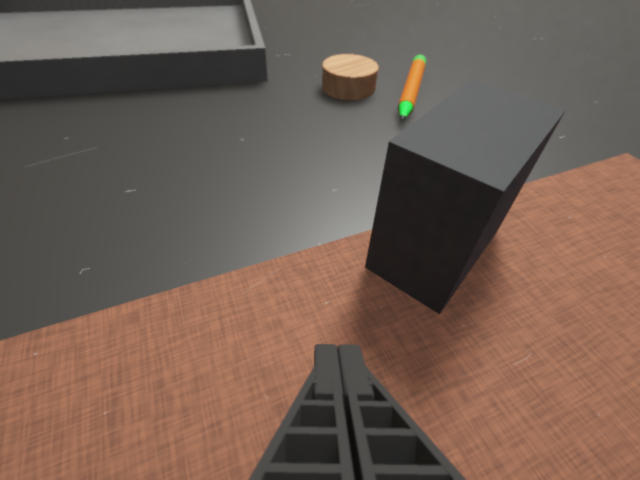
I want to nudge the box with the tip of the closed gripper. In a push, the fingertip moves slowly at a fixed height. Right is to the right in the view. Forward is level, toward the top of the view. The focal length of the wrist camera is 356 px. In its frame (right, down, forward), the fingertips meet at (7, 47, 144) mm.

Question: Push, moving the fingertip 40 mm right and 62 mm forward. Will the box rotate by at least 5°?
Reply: Yes
